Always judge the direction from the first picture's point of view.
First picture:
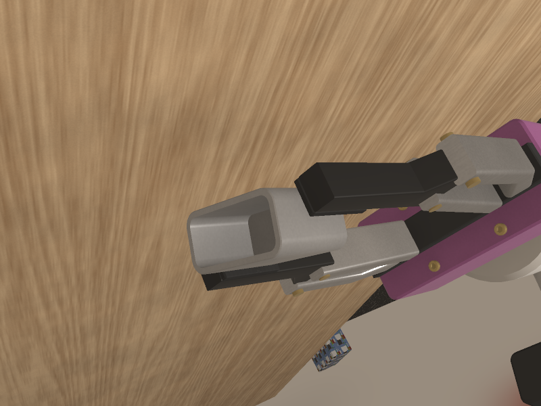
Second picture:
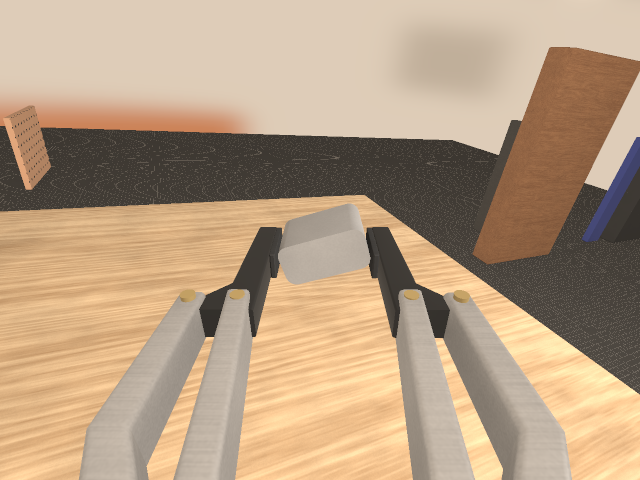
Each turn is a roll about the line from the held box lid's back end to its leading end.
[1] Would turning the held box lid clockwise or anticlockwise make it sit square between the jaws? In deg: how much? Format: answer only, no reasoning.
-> 16.9 deg anticlockwise
